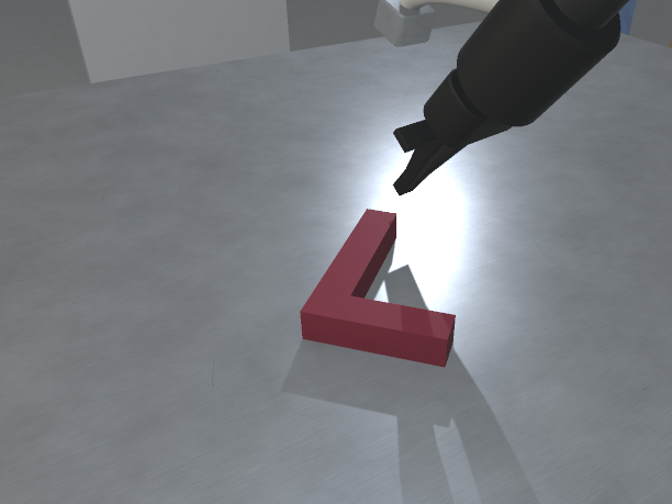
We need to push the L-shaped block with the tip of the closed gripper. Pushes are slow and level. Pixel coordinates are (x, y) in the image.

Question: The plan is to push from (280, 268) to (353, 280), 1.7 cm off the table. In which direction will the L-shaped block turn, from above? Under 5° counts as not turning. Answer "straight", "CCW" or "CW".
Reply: straight
